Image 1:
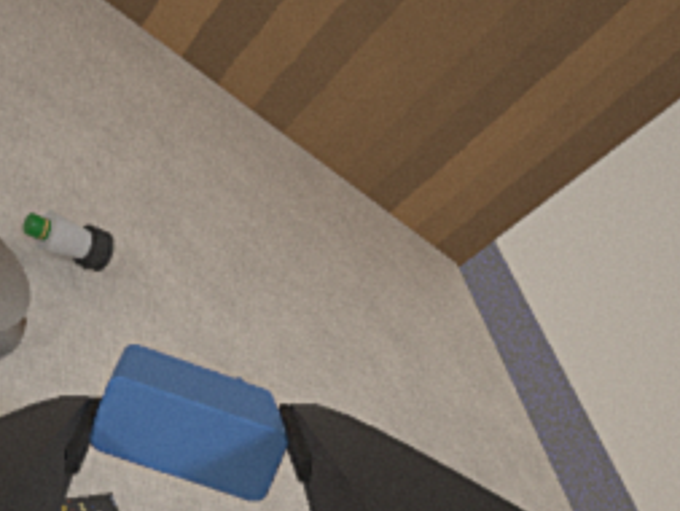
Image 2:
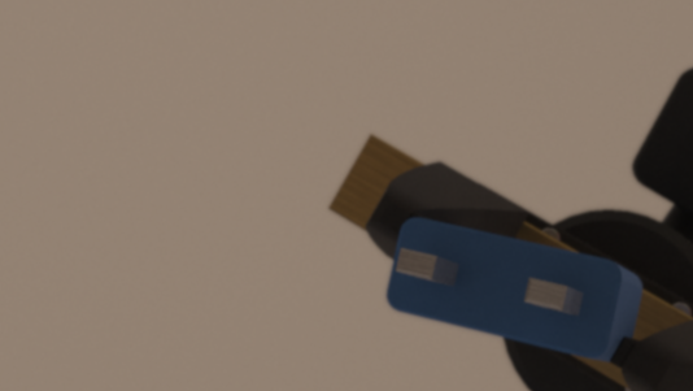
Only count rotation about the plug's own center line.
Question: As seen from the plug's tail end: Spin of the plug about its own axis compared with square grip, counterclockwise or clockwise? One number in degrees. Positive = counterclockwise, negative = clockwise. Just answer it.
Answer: -18

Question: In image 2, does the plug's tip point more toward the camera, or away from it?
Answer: toward

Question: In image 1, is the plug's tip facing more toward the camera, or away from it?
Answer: away

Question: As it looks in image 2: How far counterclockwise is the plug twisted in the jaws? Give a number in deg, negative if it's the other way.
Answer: 18
